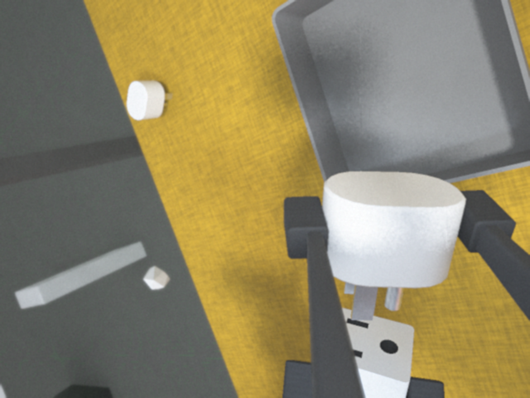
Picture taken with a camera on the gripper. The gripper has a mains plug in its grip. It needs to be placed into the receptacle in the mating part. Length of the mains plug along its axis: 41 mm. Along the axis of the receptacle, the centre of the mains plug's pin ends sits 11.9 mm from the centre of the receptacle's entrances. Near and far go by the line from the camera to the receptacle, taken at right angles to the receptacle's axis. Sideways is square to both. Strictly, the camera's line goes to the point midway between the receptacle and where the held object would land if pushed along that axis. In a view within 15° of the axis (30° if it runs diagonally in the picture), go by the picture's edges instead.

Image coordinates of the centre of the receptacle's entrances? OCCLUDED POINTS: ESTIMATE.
[370, 341]
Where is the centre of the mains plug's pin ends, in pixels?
[373, 306]
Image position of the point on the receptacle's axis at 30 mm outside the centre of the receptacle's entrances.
[382, 267]
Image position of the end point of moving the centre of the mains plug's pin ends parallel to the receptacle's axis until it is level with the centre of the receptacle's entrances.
[369, 333]
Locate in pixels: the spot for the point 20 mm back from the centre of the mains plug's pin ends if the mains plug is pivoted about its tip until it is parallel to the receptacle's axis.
[381, 255]
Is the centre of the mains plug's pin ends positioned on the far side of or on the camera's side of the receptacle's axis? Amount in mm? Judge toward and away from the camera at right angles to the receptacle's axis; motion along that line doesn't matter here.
3.4 mm to the far side
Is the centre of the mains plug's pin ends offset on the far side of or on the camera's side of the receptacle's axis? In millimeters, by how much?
3.4 mm to the far side
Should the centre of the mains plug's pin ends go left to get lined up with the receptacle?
no
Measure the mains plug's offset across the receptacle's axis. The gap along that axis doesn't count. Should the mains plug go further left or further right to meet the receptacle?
right
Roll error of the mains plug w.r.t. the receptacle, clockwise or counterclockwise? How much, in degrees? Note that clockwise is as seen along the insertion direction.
20° counterclockwise
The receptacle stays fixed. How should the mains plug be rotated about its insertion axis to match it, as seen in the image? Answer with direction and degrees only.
clockwise 20 degrees
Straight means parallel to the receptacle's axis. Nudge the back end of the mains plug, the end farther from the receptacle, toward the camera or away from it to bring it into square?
Toward the camera
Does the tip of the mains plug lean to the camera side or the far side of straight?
It leans to the camera side, by 5°.
